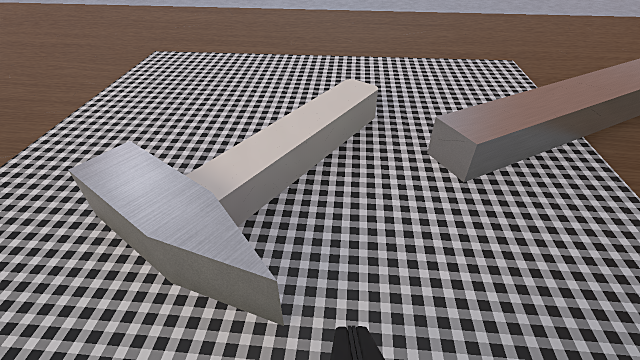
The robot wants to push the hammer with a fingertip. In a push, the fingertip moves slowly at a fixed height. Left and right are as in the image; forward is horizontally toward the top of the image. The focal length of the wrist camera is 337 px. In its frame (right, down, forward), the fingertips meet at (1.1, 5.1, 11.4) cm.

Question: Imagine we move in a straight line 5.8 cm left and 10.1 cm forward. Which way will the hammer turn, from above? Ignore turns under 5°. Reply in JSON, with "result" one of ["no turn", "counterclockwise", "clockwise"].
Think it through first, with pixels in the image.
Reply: The push goes from (351, 331) to (236, 155).
In the image, it goes mostly up.
The center of mass is at (179, 210).
The push's line passes right of the center of mass.
Pushing up, right of the center of mass, turns it counterclockwise.
Answer: {"result": "counterclockwise"}

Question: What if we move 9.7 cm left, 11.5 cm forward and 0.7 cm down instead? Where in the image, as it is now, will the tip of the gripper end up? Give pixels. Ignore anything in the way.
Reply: (178, 152)

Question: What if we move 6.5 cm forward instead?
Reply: (341, 198)

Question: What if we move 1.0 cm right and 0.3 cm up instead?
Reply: (381, 326)

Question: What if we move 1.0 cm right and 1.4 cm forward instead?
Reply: (375, 292)
